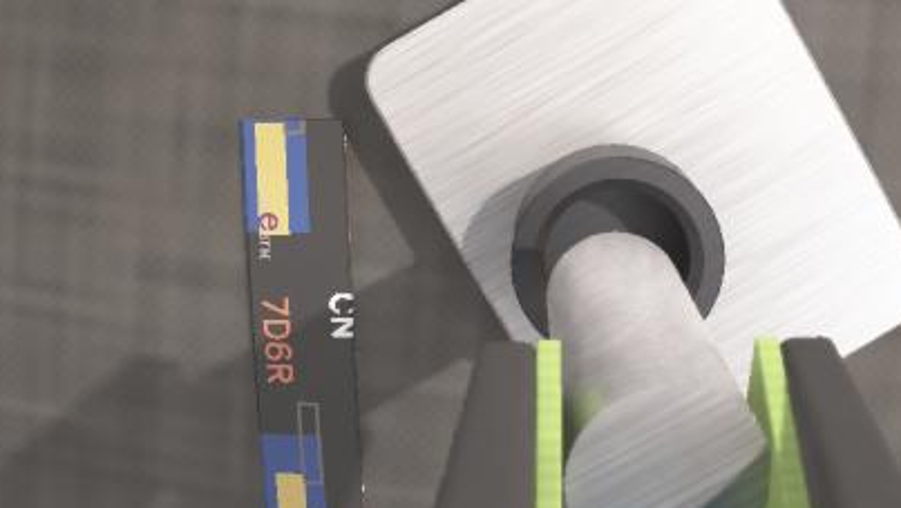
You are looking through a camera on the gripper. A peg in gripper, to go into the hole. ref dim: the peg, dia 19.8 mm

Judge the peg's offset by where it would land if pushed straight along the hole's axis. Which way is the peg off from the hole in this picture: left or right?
left
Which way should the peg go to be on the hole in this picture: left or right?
right
